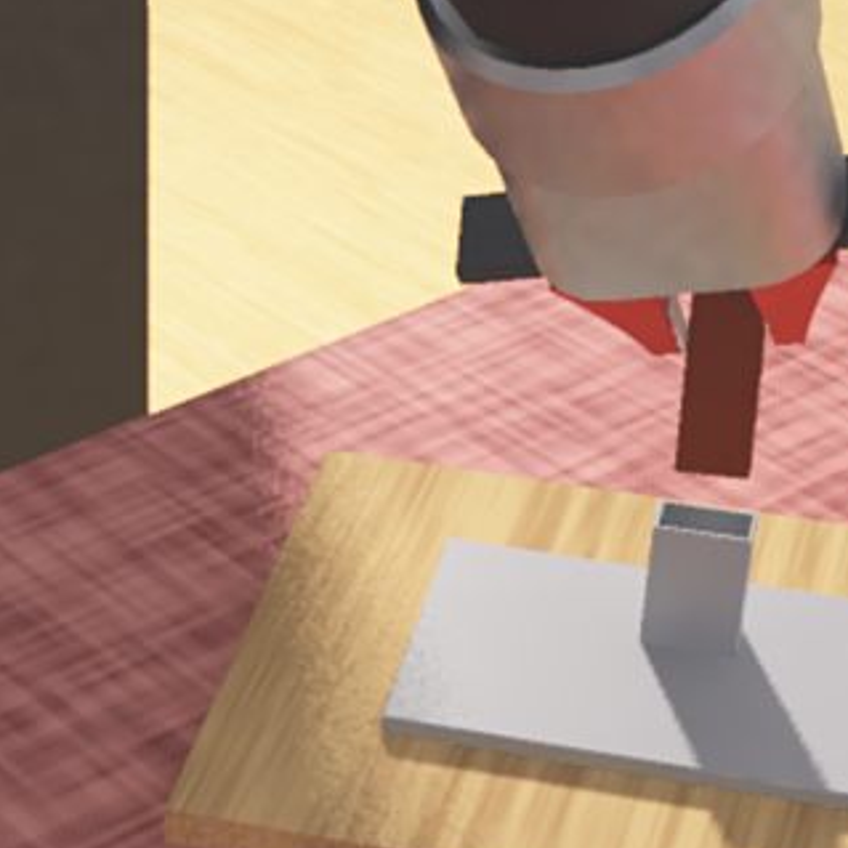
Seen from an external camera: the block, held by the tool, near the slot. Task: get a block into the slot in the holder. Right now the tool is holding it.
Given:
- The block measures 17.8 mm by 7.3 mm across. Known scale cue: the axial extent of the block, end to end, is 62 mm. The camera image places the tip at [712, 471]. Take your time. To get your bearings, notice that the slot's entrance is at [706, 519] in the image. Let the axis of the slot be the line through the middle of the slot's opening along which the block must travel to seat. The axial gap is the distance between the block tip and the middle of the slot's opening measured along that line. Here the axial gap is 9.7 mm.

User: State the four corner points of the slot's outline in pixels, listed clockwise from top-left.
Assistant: [664, 501], [754, 514], [748, 538], [657, 525]

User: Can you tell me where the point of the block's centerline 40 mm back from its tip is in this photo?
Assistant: [729, 313]

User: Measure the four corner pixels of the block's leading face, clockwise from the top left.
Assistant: [679, 463], [748, 470], [746, 480], [676, 472]

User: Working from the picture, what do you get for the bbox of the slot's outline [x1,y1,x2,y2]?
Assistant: [657, 501, 754, 538]

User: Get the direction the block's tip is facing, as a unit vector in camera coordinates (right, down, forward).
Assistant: [0.00, 0.89, 0.46]

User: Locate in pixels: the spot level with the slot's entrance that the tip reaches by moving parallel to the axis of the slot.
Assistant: [708, 505]

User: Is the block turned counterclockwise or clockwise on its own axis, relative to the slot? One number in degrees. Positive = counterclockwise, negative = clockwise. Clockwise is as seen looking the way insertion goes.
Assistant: 0

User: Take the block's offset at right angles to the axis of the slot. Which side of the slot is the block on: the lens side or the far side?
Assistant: the far side

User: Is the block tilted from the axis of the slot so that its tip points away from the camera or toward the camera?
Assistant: Toward
